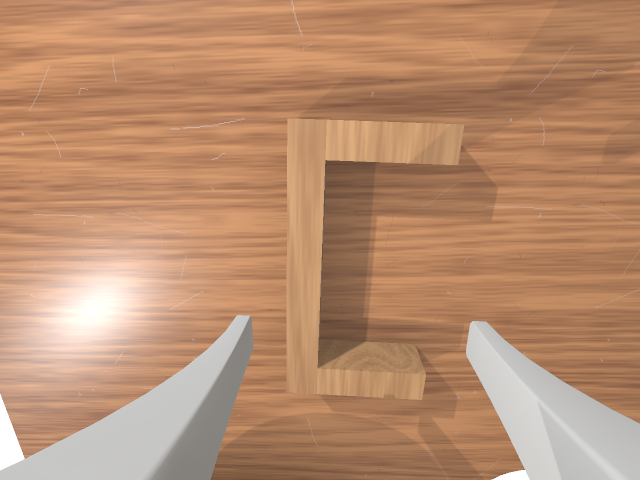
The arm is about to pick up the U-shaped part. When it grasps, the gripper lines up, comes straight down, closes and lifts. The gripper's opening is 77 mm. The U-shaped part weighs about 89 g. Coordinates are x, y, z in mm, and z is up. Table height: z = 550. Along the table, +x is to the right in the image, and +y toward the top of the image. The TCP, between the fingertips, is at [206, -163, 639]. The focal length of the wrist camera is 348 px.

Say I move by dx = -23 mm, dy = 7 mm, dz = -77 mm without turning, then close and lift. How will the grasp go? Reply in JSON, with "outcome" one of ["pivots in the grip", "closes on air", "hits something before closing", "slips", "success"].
{"outcome": "success"}

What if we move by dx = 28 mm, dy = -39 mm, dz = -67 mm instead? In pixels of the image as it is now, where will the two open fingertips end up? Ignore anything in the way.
[330, 327] and [466, 331]

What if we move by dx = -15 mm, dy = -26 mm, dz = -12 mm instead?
[226, 369] and [410, 375]

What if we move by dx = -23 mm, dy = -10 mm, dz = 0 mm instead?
[194, 352] and [401, 358]

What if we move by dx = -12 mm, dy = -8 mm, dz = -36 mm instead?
[244, 303] and [410, 307]

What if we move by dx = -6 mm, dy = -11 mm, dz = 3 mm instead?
[237, 362] and [450, 369]

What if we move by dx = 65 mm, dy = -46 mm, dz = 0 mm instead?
[421, 436] and [621, 444]

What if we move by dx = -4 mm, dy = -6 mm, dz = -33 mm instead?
[261, 302] and [430, 306]
